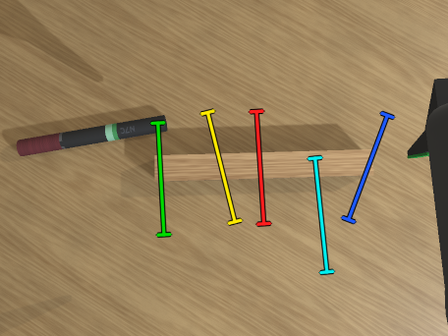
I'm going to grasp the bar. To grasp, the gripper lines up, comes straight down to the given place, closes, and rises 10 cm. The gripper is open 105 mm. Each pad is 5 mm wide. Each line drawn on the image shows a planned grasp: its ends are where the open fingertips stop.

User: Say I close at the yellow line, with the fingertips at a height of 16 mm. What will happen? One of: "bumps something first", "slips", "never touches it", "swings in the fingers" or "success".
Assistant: success
